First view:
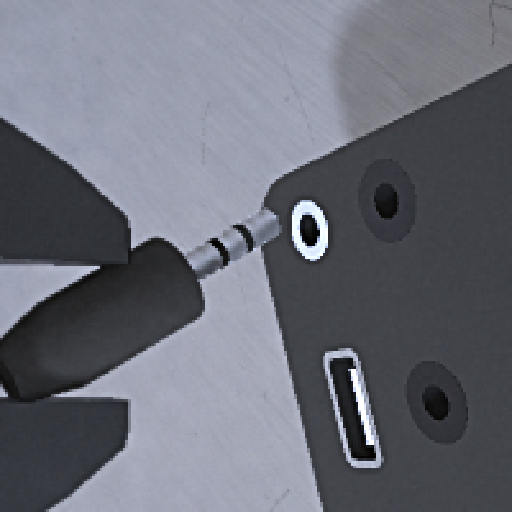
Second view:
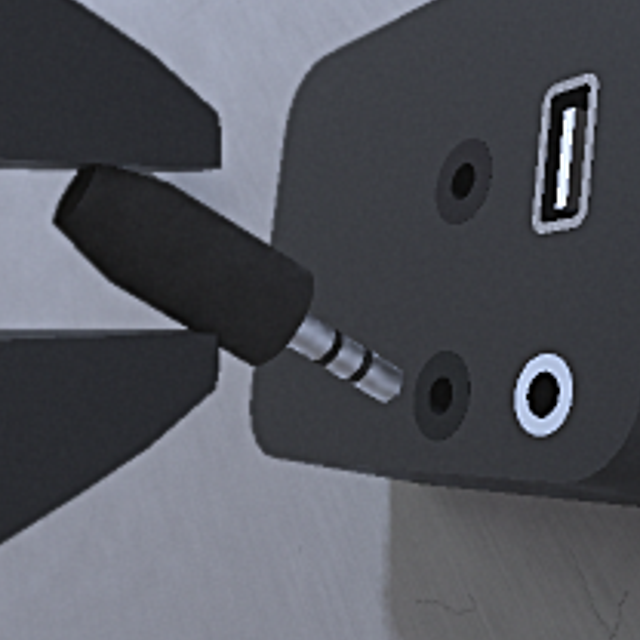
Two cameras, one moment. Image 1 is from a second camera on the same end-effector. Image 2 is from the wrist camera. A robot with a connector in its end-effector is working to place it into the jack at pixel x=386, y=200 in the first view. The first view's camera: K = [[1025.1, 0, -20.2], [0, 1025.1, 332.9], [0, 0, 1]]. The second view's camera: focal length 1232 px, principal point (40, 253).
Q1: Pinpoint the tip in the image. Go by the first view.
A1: (273, 220)
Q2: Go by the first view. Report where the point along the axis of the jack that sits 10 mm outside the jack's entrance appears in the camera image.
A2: (308, 215)
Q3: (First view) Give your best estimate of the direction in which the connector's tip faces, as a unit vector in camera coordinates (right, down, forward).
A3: [0.84, -0.48, 0.24]
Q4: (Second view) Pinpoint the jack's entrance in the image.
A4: (441, 395)
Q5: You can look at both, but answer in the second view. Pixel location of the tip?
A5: (394, 387)
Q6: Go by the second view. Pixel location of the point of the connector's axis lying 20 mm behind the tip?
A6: (224, 284)
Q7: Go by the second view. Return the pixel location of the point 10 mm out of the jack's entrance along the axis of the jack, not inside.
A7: (355, 378)
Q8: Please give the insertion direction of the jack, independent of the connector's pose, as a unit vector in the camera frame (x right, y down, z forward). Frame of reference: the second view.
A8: [0.94, 0.20, 0.28]
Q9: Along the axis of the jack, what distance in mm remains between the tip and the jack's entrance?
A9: 9.9 mm
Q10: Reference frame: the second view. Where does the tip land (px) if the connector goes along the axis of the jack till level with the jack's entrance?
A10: (483, 405)
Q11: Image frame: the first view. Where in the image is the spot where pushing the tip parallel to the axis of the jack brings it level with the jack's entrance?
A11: (347, 206)
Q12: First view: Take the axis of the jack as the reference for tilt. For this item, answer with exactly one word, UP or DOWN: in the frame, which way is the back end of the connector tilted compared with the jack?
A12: DOWN
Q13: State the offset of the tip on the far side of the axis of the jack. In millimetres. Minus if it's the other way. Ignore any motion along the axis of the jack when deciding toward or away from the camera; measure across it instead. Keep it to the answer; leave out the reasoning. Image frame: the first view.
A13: 6.9
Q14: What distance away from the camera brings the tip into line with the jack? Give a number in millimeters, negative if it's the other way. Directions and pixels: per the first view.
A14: -6.9
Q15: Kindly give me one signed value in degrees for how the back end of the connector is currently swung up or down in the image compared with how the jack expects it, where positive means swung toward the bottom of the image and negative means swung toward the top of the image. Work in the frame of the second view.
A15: -18°
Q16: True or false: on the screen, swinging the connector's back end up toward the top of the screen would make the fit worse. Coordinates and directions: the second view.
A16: True
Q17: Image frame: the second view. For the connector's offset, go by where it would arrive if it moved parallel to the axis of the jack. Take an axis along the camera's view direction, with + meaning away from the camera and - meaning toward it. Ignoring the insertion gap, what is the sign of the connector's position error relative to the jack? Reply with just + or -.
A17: -
